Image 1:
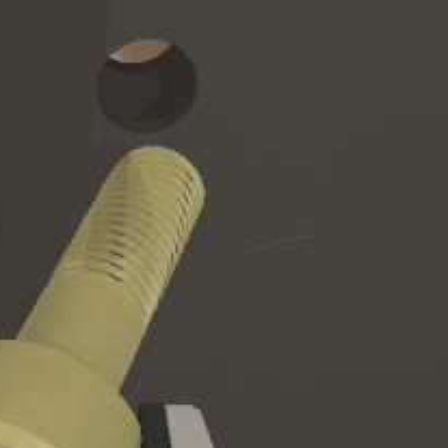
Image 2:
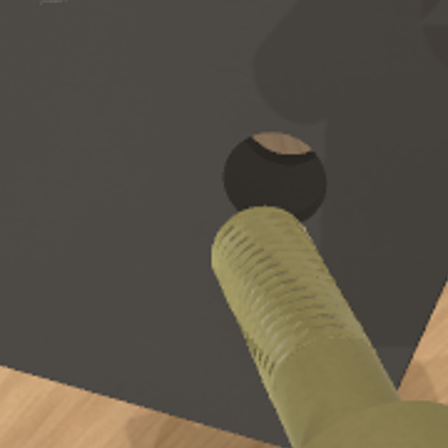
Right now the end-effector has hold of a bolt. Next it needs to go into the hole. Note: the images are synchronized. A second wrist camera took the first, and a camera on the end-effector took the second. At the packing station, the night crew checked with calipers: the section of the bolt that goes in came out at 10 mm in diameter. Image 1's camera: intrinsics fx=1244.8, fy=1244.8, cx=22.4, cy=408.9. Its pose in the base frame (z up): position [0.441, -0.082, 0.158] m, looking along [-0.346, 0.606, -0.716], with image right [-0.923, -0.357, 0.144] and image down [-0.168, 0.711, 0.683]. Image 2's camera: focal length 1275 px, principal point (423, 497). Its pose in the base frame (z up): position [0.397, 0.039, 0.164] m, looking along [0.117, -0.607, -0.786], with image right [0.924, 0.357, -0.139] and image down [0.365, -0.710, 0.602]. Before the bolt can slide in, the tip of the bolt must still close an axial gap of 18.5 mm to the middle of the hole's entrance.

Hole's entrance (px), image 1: (146, 87)
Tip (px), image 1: (157, 187)
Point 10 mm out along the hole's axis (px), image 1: (154, 130)
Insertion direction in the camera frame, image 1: [0.00, -0.65, 0.76]
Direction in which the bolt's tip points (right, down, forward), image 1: [0.33, -0.61, 0.72]
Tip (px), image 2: (259, 249)
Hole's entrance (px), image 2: (275, 181)
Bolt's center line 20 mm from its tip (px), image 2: (314, 358)
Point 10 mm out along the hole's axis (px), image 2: (266, 225)
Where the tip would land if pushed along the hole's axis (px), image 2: (275, 164)
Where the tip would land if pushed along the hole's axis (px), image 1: (143, 103)

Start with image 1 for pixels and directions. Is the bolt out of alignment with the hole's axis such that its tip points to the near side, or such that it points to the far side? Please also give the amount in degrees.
4 degrees to the far side

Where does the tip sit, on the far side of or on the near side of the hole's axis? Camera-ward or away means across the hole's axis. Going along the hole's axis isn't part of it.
Far side

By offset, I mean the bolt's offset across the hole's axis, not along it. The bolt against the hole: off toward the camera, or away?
away
